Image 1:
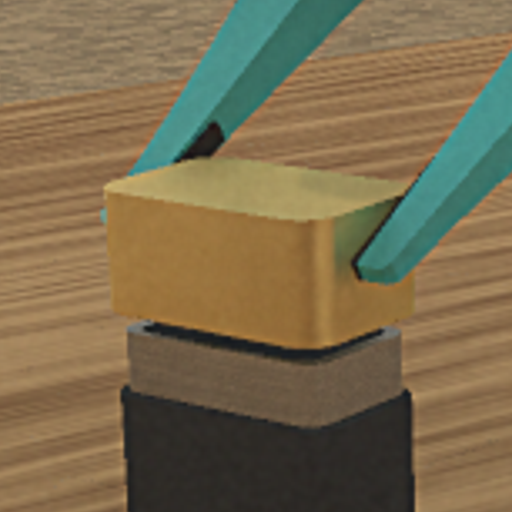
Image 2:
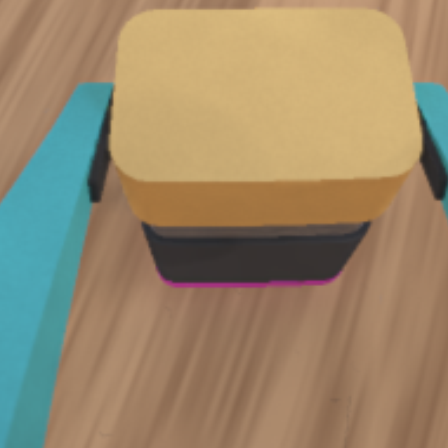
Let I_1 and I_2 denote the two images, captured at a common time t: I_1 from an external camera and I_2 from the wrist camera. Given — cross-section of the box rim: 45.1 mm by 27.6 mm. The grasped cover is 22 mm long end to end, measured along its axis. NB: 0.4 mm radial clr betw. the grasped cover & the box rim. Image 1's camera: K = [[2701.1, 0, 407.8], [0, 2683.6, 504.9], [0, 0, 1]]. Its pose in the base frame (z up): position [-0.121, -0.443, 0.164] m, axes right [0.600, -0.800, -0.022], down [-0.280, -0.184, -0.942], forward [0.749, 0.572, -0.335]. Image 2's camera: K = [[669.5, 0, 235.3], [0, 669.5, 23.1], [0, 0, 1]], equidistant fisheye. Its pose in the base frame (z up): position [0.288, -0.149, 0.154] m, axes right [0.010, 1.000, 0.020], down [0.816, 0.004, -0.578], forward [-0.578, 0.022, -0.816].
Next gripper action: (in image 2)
It's lined up and straight, so push it straight on.
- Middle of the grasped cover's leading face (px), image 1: (262, 310)
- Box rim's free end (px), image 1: (262, 330)
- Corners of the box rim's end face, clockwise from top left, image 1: (116, 329), (216, 295), (410, 330), (314, 368)
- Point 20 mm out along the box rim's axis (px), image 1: (258, 221)
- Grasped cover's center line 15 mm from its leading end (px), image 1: (259, 228)
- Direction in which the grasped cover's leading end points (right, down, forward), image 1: [0.02, 0.94, 0.34]
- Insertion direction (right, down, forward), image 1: [0.02, 0.94, 0.33]
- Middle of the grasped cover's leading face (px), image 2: (259, 146)
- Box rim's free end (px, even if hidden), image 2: (258, 153)
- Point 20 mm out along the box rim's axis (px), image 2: (264, 106)
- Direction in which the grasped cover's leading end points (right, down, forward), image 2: [-0.02, 0.58, 0.82]
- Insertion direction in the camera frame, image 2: [-0.02, 0.58, 0.82]
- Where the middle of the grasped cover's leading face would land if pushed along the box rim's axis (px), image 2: (258, 153)
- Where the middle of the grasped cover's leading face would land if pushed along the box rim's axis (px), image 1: (263, 330)
